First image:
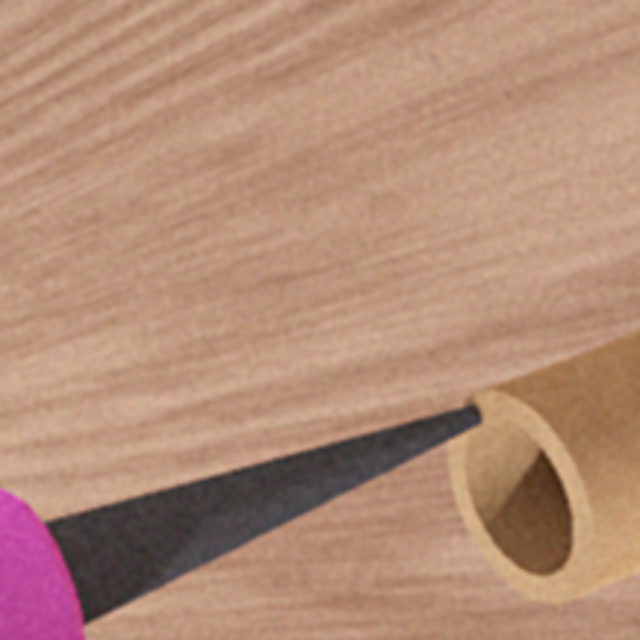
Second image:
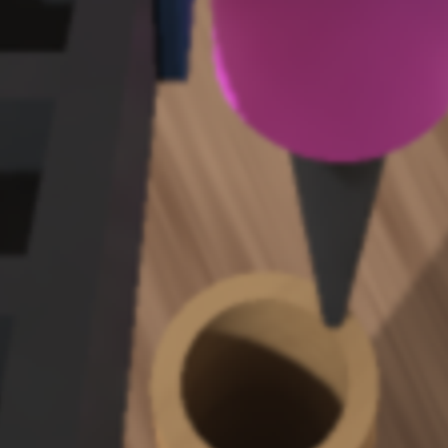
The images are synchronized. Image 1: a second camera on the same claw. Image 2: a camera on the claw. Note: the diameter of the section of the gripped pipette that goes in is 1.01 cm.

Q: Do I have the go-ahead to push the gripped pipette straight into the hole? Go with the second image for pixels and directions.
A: Not yet. Move the gripped pipette 6.0 mm to the left and 5.4 mm nearer to the camera. Then slide it straight in.
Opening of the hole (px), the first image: [517, 498]
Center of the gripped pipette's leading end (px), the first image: [475, 414]
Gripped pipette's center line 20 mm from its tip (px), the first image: [268, 494]
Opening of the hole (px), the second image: [264, 380]
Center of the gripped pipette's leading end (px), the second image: [333, 318]
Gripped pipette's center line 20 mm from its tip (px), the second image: [336, 204]
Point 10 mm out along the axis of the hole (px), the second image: [262, 327]
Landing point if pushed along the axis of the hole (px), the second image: [333, 319]
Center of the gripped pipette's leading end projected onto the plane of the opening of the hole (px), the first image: [477, 414]

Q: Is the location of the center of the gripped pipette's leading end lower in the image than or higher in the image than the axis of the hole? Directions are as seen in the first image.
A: Higher
